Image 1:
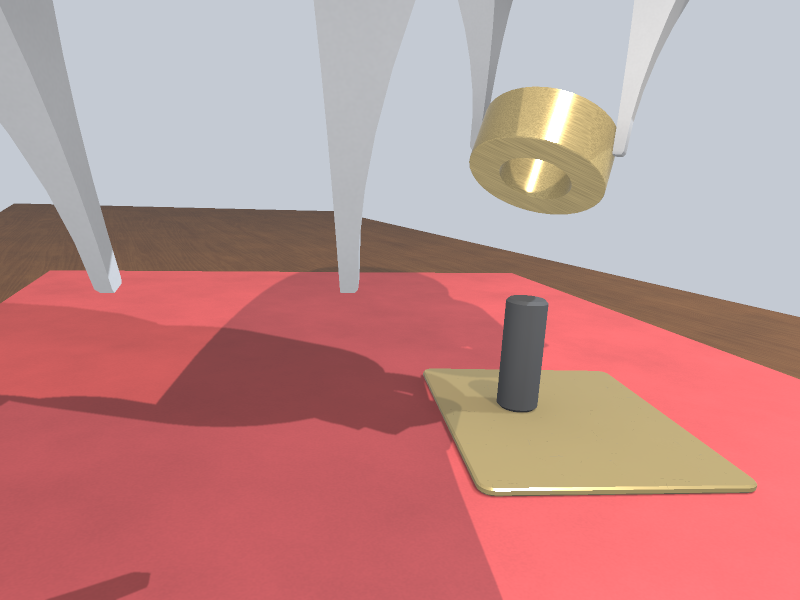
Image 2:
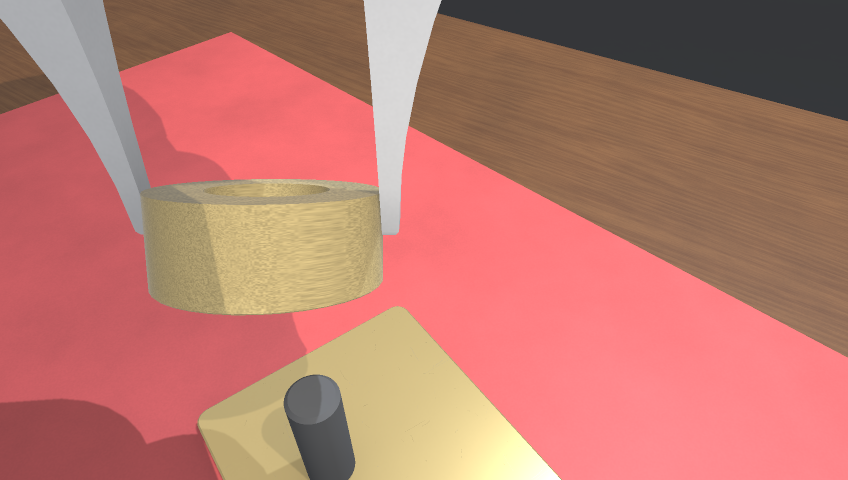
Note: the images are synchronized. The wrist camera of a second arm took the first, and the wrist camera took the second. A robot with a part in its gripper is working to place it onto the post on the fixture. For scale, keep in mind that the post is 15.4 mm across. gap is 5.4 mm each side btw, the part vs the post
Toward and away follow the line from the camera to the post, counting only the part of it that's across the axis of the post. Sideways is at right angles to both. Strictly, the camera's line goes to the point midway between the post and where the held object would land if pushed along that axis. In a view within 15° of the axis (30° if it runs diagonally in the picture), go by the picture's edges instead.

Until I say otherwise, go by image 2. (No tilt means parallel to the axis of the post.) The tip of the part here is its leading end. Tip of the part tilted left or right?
Left

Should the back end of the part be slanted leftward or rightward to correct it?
It should be slanted leftward.

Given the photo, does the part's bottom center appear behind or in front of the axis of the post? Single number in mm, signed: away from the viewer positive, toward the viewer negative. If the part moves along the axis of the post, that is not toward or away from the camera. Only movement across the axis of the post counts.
+4.1

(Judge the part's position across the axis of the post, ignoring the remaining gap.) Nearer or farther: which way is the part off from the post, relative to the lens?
Farther

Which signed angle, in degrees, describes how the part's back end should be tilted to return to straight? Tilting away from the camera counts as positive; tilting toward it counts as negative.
-30°

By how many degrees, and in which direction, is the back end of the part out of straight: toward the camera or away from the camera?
30°, away from the camera
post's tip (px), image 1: (527, 298)
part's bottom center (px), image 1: (534, 179)
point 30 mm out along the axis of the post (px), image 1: (535, 216)
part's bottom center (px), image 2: (271, 279)
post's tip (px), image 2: (311, 396)
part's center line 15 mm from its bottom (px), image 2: (269, 213)
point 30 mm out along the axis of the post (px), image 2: (291, 327)
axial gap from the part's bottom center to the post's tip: 43.0 mm
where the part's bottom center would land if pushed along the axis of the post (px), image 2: (303, 385)
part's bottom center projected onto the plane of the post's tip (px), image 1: (523, 296)

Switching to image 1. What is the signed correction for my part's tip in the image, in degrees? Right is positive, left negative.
10°
